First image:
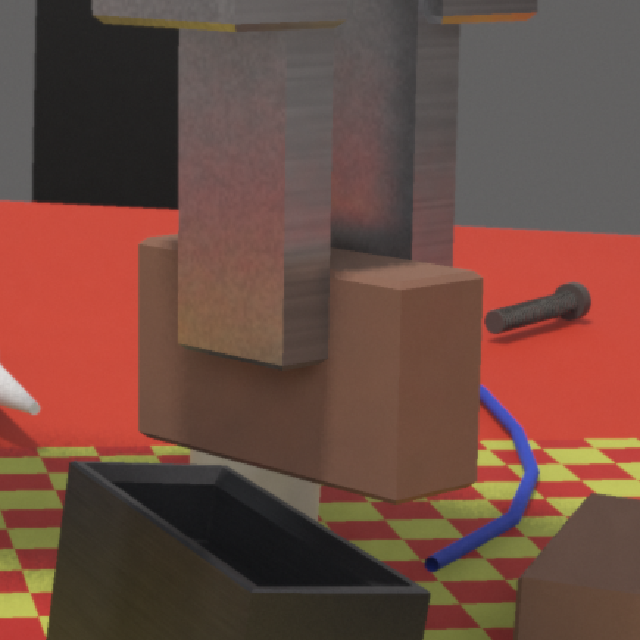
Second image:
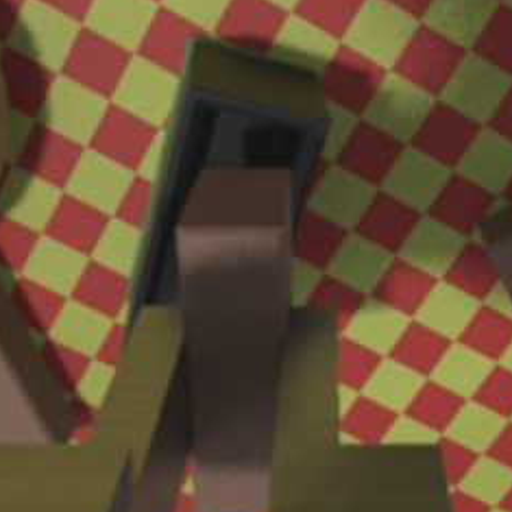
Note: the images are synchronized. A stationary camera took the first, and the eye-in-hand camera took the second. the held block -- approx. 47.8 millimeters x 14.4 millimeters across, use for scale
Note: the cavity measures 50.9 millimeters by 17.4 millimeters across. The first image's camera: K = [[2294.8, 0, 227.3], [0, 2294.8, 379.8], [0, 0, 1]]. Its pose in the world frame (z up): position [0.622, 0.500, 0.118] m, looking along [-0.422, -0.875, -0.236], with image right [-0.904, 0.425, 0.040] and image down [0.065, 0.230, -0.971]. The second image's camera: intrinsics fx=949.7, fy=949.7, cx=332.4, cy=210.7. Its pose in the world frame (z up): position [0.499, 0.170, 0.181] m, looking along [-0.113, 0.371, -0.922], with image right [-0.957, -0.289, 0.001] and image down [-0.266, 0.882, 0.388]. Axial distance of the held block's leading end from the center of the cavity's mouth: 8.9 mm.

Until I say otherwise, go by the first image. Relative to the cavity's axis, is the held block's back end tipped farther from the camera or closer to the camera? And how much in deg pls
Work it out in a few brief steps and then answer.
Leading end at [300, 461]
10 mm back along its center line: [301, 385]
If it were straight, that would be at [311, 386]
The difference has a component of 0.3 px closer to the camera
At about 1.44 px/mm, that's 0.3 / 1.44 = 0.2 mm
Its back end leans asin(0.2 / 10) = 1° that way, so its leading end points farther from the camera
Answer: closer, 1°
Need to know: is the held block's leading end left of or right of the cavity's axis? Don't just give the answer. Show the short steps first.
Leading end at [300, 461], cavity at [238, 520]
Gap along the axis ≈ 8.9 mm
Pushed straight in, it lands at [290, 527]
Its miss has a component of 52.4 px right
Scale that way ≈ 7.73 px/mm
Offset = 52.4 / 7.73 = 6.8 mm
Answer: right
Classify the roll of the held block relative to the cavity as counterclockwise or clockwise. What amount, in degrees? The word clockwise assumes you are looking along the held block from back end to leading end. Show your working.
Across its leading end, its midline runs from [264, 469] to [335, 454]
Matched to the cavity, that would run from [256, 466] to [343, 457]
So it's rolled about 17° counterclockwise
Answer: counterclockwise, 17°
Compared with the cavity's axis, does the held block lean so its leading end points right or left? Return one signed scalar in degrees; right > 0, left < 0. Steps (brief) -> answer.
Leading end at [300, 461]
10 mm back along its center line: [301, 385]
If it were straight, that would be at [311, 386]
The difference has a component of 10.3 px left
At about 7.82 px/mm, that's 10.3 / 7.82 = 1.3 mm
Its back end leans asin(1.3 / 10) = 7° that way, so its leading end points right
Answer: 7
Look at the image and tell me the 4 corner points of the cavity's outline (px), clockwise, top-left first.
[102, 467], [215, 470], [392, 581], [265, 580]
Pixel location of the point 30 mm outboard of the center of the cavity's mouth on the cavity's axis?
[271, 293]
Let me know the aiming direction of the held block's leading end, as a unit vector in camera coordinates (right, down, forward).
[-0.01, 0.98, 0.20]
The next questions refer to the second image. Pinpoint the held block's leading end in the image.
[250, 301]
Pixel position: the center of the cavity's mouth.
[218, 256]
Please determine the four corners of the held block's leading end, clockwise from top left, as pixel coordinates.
[207, 172], [285, 172], [289, 418], [219, 418]
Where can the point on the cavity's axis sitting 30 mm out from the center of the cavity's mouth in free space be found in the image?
[218, 349]
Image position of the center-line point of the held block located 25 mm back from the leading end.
[236, 376]
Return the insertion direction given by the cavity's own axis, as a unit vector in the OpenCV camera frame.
[-0.11, -0.42, 0.90]
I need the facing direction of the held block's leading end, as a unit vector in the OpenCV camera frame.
[0.00, -0.35, 0.94]
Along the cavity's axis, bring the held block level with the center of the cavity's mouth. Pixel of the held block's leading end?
[249, 276]
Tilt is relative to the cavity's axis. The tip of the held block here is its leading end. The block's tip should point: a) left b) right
a
